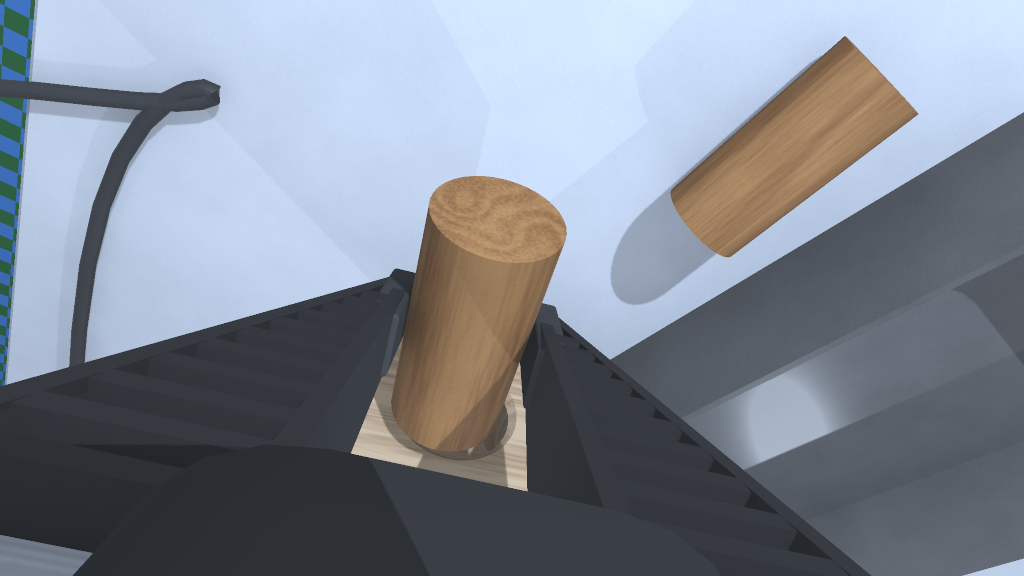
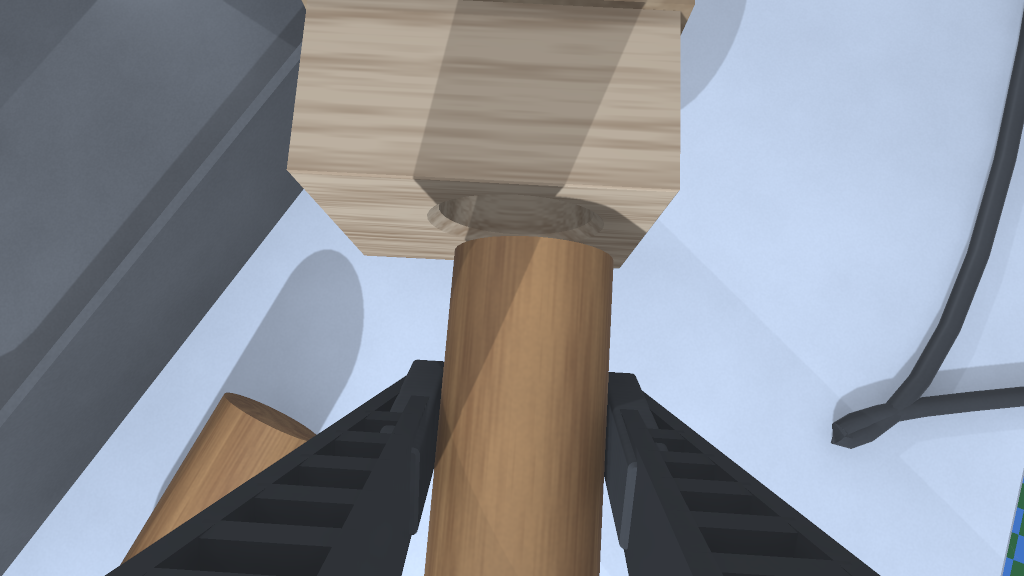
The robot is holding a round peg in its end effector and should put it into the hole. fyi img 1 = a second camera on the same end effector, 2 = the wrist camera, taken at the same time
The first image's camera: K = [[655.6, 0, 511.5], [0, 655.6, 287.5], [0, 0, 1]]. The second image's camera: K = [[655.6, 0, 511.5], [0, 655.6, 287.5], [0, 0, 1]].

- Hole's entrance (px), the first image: (457, 408)
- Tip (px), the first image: (445, 405)
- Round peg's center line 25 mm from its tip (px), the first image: (464, 339)
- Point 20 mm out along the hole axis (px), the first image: (470, 359)
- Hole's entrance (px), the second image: (515, 223)
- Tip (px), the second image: (533, 258)
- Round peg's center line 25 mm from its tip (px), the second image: (523, 401)
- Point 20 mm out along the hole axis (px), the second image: (509, 328)
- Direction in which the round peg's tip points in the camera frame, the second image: [0.07, -0.98, 0.20]
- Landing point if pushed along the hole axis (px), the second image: (535, 214)
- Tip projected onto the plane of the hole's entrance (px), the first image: (441, 423)
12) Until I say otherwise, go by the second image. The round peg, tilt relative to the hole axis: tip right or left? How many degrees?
1° right
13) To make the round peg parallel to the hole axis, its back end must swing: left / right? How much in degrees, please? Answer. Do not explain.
1° right
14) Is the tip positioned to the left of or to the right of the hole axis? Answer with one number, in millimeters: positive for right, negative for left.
+4
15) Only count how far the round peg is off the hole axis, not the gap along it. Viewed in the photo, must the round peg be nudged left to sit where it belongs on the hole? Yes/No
Yes
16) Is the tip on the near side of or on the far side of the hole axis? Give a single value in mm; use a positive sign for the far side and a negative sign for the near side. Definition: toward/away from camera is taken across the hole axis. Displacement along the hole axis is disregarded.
-6
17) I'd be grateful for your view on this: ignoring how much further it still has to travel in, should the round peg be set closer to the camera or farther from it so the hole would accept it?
farther
